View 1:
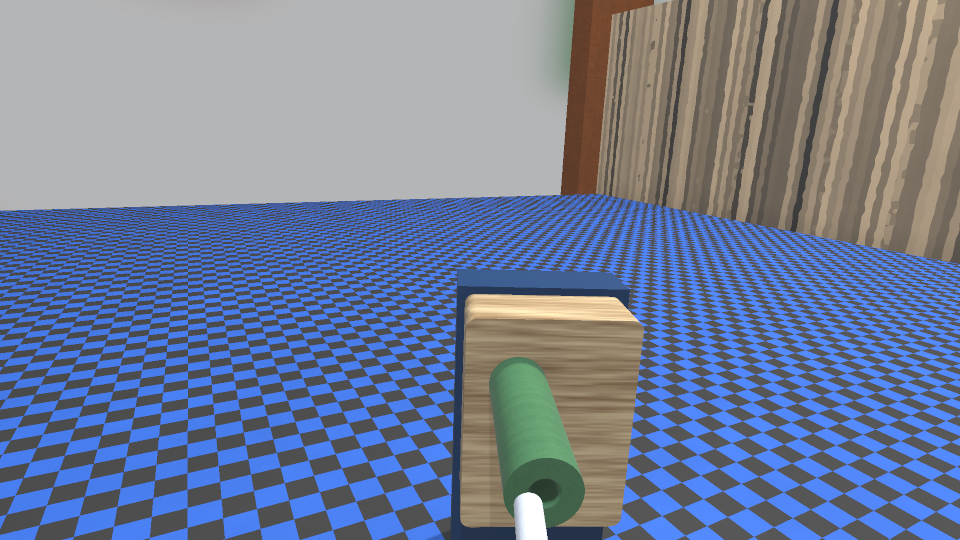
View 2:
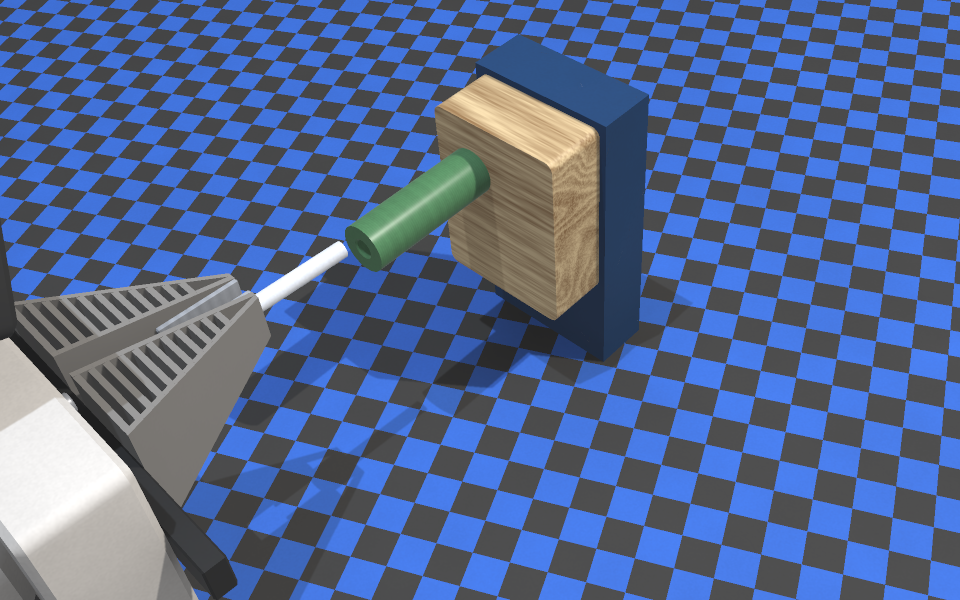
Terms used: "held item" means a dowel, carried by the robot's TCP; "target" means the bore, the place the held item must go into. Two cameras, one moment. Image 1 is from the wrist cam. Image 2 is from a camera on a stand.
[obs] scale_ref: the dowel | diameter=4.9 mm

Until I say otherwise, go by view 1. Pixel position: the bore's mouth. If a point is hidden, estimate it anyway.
(544, 493)

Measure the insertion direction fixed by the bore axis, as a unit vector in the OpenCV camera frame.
[-0.06, -0.26, 0.96]

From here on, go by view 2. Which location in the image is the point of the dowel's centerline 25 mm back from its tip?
(266, 298)

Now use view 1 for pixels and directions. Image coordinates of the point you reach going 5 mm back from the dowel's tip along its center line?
(530, 526)

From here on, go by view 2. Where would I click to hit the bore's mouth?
(363, 249)

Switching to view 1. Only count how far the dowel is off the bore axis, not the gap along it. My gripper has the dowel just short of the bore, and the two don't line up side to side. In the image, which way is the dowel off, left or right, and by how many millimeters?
Left, 3 mm

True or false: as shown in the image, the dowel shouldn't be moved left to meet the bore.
True

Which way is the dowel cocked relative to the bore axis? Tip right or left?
Right

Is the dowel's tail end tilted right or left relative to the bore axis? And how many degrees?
Left, 3°

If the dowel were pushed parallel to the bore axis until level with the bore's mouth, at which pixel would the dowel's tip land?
(524, 488)

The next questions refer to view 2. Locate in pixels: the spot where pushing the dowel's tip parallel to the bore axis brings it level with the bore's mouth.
(353, 240)

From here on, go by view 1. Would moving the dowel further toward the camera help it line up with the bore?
No

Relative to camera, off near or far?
Near

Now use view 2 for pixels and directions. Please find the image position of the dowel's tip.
(342, 249)

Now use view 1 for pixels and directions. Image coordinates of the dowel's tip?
(528, 505)
